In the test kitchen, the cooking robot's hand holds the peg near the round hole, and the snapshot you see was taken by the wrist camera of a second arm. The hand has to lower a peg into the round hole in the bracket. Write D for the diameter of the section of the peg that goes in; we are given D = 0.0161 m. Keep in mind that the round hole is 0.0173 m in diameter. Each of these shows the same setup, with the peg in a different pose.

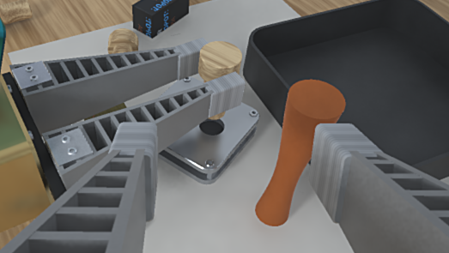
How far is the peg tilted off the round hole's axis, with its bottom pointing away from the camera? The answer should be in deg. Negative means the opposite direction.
0
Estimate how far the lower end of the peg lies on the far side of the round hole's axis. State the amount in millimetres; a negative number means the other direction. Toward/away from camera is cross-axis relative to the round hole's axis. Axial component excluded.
3

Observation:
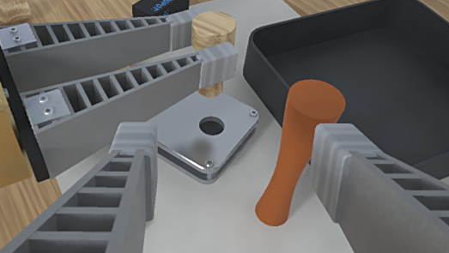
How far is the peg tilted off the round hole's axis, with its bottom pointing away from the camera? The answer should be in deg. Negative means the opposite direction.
-3
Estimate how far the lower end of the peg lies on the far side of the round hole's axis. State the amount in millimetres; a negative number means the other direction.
4

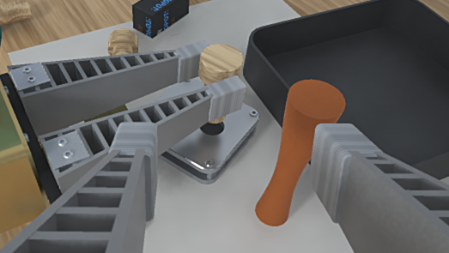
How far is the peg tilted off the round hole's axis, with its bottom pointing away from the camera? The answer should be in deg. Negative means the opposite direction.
0
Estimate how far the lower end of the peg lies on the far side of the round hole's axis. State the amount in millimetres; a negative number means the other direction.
-2

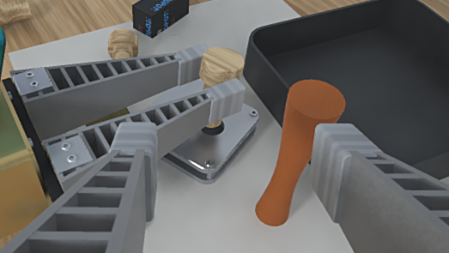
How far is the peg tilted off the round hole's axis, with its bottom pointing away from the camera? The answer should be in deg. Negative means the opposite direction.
-6
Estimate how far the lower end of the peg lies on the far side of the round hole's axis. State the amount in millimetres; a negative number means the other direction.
-4

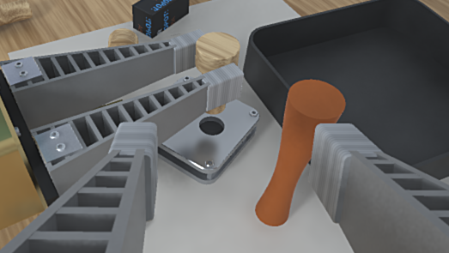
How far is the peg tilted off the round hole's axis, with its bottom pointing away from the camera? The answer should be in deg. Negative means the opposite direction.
0
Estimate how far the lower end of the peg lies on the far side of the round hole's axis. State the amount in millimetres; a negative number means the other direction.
-2

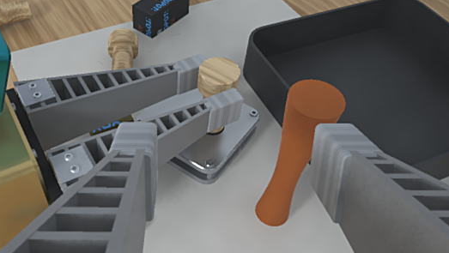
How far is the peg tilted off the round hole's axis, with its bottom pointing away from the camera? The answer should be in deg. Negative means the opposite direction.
0
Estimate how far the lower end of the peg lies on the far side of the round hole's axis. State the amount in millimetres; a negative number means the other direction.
0

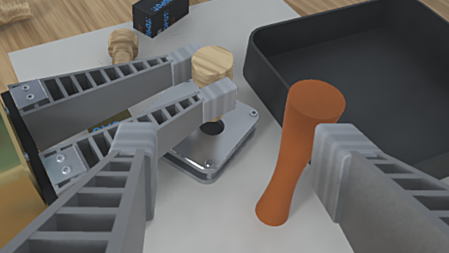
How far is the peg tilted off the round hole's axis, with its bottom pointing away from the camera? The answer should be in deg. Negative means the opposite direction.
3
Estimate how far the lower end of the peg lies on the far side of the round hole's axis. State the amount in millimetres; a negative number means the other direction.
4

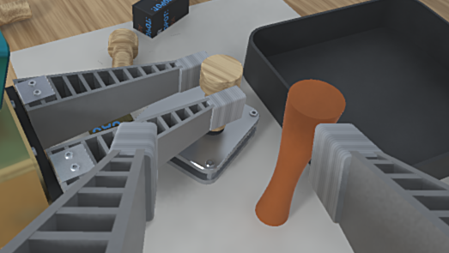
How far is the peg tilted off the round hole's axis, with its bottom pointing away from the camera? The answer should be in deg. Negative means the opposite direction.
0
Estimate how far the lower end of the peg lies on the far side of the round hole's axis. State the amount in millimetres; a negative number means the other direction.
-1
